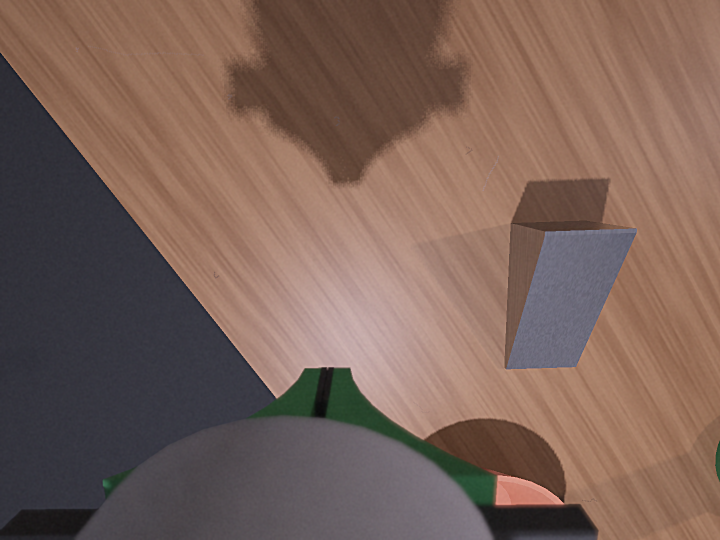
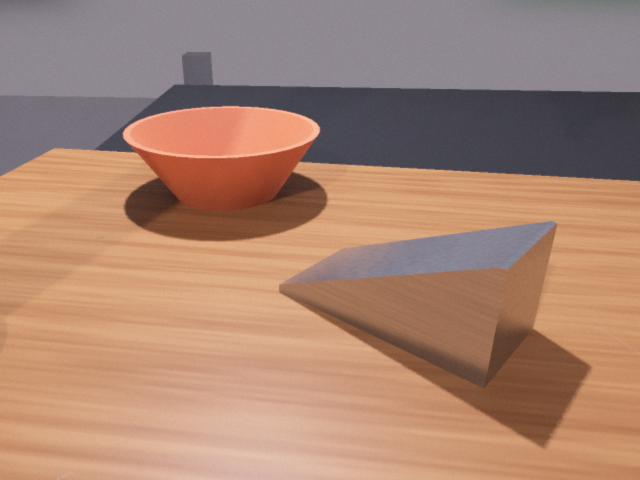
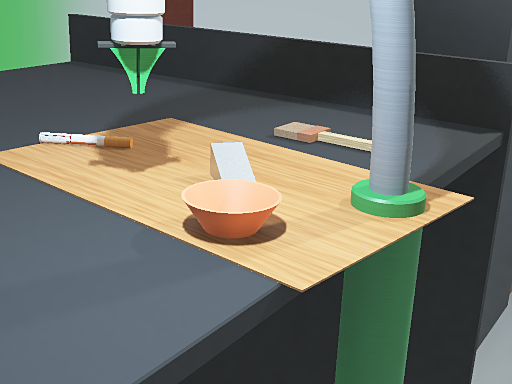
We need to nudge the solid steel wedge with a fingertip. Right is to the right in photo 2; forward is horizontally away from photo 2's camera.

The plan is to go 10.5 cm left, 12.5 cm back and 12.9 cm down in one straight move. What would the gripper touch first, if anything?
The solid steel wedge
